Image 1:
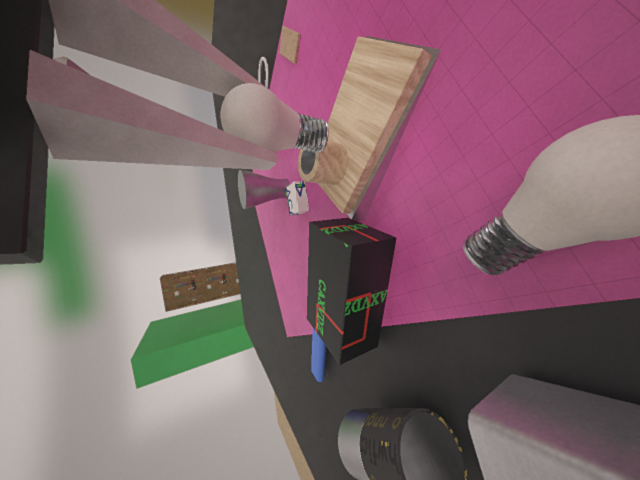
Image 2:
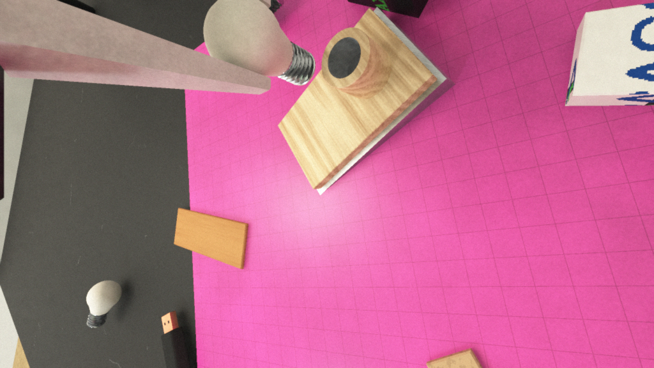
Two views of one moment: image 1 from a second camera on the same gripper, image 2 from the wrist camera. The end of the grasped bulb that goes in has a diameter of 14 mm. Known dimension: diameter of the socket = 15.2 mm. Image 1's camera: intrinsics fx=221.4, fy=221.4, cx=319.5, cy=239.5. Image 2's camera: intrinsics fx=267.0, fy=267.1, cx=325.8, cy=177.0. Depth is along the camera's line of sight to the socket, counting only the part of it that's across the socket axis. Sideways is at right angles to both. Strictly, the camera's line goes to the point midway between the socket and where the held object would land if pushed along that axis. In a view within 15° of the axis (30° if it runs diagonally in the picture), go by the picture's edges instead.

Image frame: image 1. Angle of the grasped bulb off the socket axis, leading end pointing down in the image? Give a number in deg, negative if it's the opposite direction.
-2

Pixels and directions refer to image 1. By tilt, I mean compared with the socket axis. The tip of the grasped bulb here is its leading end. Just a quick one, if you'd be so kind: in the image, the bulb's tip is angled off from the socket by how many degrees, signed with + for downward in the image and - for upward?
-2°

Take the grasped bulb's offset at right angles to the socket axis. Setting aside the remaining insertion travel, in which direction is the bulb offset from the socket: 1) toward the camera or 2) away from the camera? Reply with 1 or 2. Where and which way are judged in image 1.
1

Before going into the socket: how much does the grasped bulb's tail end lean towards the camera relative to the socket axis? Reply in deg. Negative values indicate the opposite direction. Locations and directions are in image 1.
-2

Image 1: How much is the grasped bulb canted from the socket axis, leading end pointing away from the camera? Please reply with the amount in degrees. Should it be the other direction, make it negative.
-2
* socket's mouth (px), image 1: x=307, y=159
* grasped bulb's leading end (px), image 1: x=321, y=137
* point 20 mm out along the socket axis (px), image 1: x=271, y=152
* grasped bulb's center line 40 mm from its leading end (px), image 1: x=225, y=115
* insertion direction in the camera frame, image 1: [0.84, -0.04, 0.55]
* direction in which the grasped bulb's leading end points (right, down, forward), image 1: [0.86, -0.04, 0.51]
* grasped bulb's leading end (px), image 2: x=303, y=69
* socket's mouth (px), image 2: x=343, y=58
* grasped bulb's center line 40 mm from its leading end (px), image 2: x=214, y=24
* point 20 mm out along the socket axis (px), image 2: x=308, y=36
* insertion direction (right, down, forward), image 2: [0.62, 0.00, 0.79]
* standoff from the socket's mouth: 3.0 mm
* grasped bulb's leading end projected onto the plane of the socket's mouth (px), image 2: x=308, y=71
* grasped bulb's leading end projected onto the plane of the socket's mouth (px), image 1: x=326, y=138

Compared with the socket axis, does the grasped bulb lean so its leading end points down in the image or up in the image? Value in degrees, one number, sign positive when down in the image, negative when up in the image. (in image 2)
1

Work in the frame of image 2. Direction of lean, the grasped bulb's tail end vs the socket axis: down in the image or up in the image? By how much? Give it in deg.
up, 1°
